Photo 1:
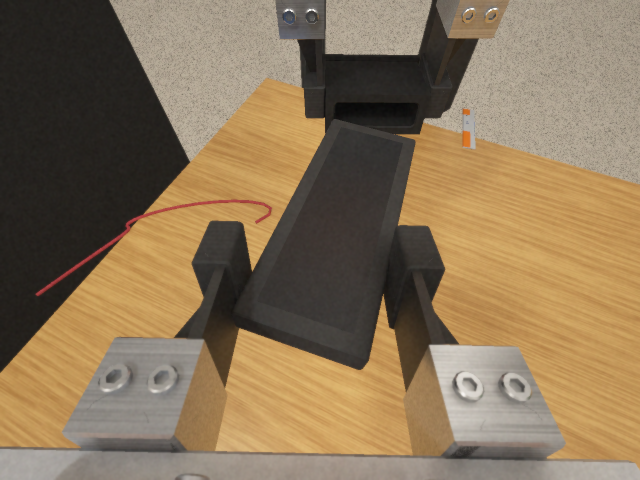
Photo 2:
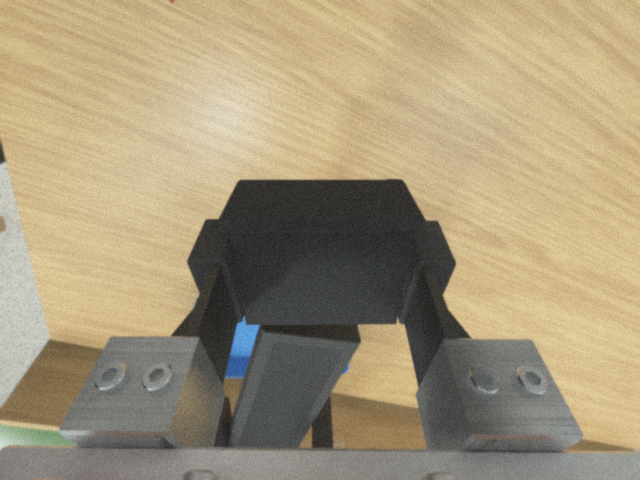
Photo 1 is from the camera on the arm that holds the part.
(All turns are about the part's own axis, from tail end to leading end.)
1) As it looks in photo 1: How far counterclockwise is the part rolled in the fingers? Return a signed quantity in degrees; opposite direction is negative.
-4
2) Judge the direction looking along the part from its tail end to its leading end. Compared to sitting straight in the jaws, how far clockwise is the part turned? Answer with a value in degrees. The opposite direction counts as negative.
4
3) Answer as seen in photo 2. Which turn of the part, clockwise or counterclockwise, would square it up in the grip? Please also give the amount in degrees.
clockwise, 4°
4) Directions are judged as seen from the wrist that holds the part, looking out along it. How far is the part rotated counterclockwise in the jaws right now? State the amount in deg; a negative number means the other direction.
-4
